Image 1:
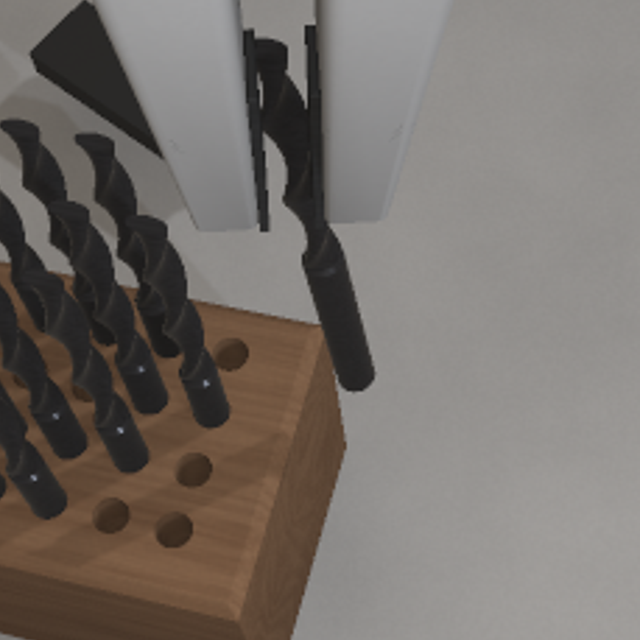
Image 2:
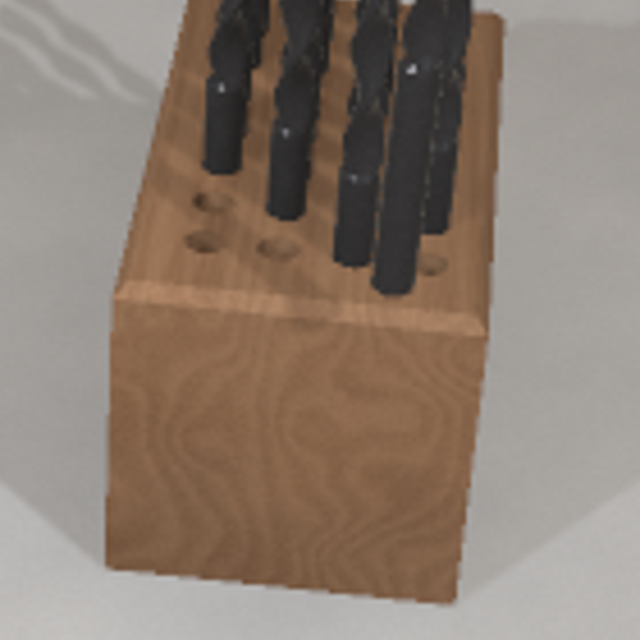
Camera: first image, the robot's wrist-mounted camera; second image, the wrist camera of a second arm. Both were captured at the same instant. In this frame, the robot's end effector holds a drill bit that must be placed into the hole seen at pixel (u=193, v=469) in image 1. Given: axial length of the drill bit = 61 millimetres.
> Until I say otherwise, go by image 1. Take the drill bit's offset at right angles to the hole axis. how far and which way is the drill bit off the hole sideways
23.9 mm right

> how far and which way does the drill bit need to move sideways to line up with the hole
23.9 mm left

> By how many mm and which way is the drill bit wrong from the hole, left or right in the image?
23.9 mm right

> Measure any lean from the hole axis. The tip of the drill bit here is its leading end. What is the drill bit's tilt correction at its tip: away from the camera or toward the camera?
The tip needs 4° away from the camera.

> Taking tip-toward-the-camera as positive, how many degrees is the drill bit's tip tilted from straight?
4 degrees

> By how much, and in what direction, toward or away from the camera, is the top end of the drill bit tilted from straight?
4° away from the camera

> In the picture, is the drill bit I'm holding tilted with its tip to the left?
No

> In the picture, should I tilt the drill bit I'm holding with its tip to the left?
Yes

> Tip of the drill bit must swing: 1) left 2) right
1

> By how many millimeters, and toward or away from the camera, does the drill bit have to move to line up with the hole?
2.5 mm toward the camera.

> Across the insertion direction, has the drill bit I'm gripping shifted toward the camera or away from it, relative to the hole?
It has shifted away from the camera.

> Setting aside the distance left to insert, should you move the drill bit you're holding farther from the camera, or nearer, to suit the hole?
Nearer
